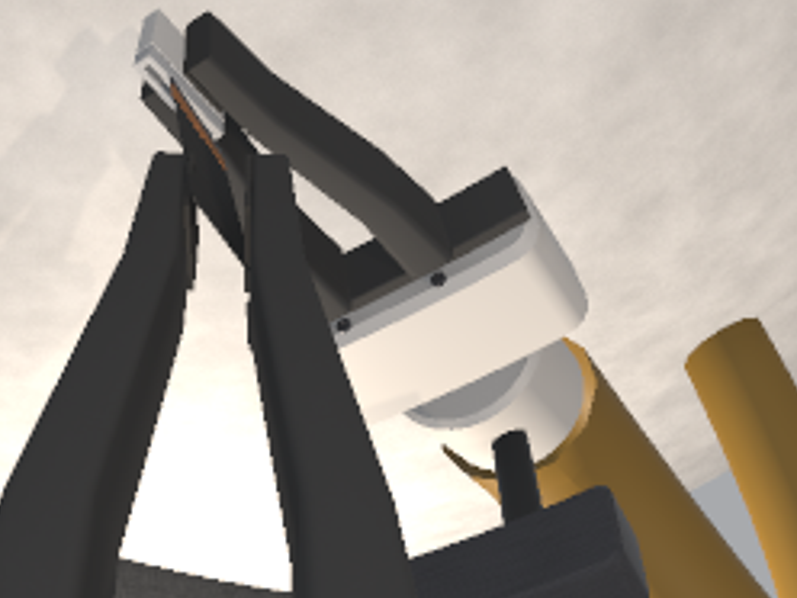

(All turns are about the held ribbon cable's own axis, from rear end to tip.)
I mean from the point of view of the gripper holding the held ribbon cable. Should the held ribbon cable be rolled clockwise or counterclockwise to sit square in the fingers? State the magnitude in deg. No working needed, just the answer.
29 deg clockwise

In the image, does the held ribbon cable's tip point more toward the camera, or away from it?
Away

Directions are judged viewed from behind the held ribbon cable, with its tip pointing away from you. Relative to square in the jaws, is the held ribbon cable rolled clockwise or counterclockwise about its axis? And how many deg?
29 deg counterclockwise
